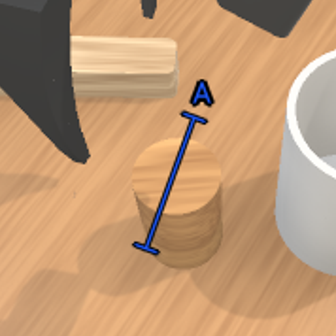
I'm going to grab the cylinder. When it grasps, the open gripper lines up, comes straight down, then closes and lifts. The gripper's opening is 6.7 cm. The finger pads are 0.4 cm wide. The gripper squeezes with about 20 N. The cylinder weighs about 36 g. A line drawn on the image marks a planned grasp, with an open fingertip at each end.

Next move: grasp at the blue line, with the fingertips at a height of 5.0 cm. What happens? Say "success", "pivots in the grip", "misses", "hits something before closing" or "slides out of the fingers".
success
